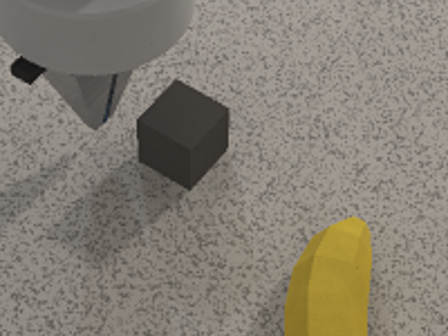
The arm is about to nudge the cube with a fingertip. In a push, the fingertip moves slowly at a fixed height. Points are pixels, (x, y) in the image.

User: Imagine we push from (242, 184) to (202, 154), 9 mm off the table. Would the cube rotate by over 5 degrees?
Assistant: No.

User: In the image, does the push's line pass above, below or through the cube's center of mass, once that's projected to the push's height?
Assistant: Through it

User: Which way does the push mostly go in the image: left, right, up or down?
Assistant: left
